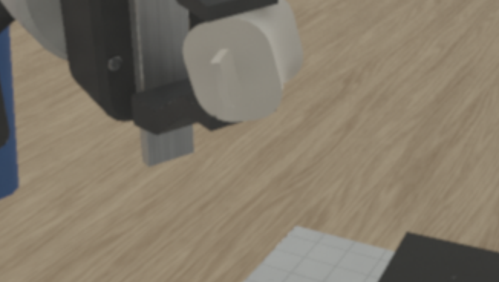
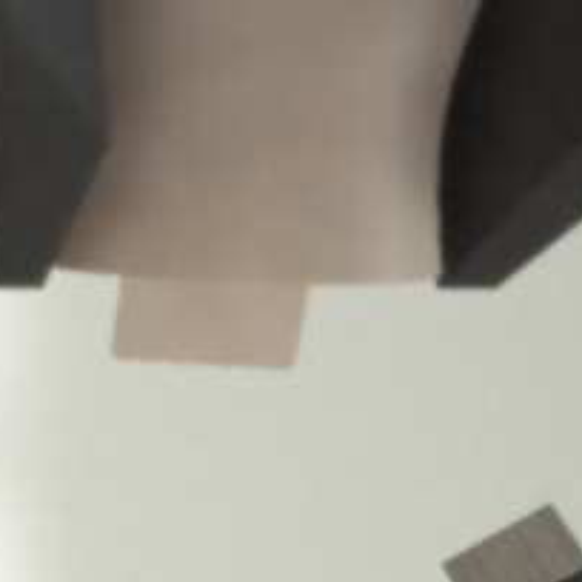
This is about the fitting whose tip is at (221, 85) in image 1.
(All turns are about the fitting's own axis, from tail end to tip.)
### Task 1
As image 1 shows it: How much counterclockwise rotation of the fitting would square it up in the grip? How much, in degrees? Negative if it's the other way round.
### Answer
-16
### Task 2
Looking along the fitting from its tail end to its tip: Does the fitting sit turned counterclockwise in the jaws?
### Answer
No
